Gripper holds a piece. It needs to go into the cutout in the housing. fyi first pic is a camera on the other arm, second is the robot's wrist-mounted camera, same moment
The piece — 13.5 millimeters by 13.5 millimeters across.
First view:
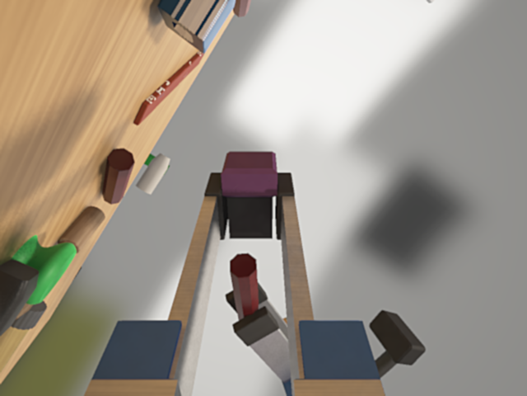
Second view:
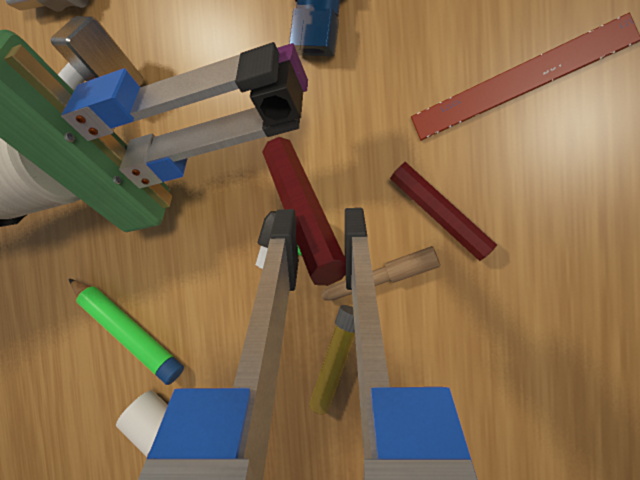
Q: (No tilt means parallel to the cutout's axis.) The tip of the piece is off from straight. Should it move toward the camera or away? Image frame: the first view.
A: away
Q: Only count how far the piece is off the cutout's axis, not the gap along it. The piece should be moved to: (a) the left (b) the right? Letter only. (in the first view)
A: b
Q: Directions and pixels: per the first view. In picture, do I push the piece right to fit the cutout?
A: Yes
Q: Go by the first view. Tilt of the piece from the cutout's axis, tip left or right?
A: left
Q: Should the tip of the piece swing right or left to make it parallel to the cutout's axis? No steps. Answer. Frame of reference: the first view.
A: right
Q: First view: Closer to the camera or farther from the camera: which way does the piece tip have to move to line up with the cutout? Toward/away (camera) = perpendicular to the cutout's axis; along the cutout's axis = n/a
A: closer
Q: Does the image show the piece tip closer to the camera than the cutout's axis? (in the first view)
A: no
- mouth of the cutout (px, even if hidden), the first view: (251, 227)
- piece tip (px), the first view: (243, 264)
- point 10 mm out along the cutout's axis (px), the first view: (252, 244)
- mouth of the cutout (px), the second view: (275, 108)
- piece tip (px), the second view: (277, 150)
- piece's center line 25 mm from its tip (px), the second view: (293, 185)
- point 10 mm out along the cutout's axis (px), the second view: (273, 122)
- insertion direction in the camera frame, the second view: [0.03, -0.84, 0.54]
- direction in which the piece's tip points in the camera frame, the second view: [-0.31, -0.73, 0.61]
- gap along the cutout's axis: 23.4 mm
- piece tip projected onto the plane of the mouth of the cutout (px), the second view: (282, 115)
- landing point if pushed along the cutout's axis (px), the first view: (241, 225)
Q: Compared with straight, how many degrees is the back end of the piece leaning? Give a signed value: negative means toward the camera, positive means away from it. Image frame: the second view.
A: -11°
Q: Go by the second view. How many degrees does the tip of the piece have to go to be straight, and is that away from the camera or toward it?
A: 11°, toward the camera
